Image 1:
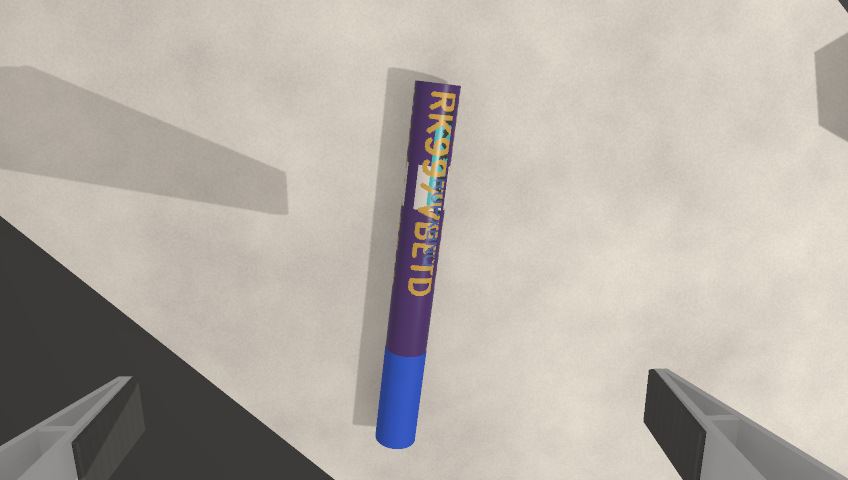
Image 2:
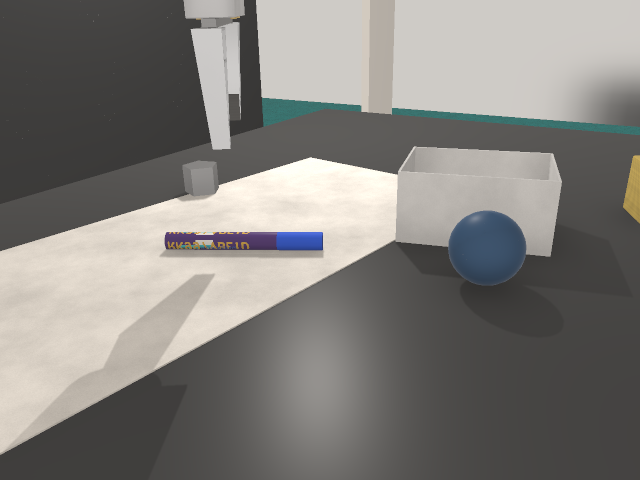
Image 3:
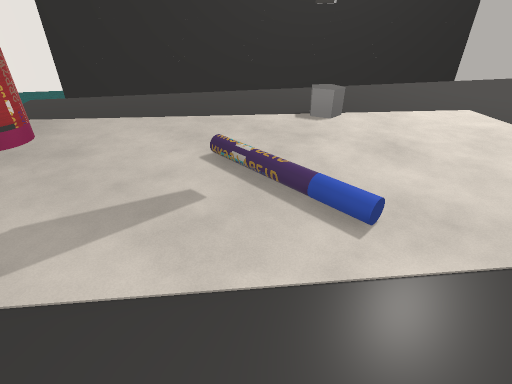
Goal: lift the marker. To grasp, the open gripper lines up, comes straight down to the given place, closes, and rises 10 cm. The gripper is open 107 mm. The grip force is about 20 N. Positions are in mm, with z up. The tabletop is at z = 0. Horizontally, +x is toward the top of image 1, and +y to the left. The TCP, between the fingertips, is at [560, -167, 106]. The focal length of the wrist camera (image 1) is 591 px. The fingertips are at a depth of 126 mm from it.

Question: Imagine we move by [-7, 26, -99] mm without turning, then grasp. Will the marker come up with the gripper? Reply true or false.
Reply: true
